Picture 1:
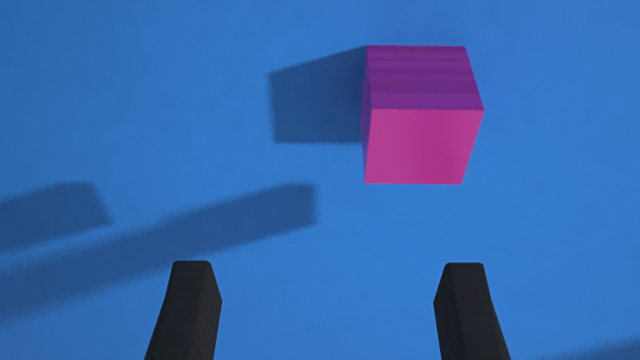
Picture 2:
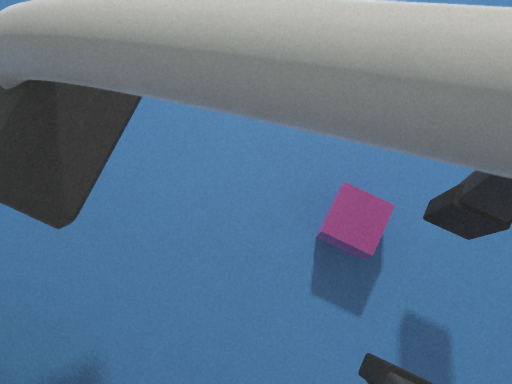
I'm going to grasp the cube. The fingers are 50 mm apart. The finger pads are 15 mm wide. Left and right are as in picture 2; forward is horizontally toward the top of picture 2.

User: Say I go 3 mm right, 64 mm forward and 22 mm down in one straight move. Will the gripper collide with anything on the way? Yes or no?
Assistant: Yes
